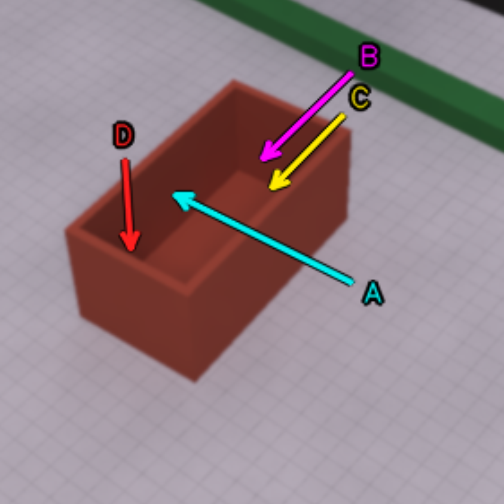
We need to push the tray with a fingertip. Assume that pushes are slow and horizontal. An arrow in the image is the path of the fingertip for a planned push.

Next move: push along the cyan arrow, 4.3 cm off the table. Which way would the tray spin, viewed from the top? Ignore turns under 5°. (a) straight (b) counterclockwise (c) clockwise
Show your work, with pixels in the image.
The push goes from (350, 281) to (176, 195).
In the image, it goes mostly left.
The center of mass is at (215, 231). Projected to the push's height, it's at (213, 190).
The push's line passes below the center of mass.
Pushing left, below the center of mass, turns it clockwise.
Answer: c
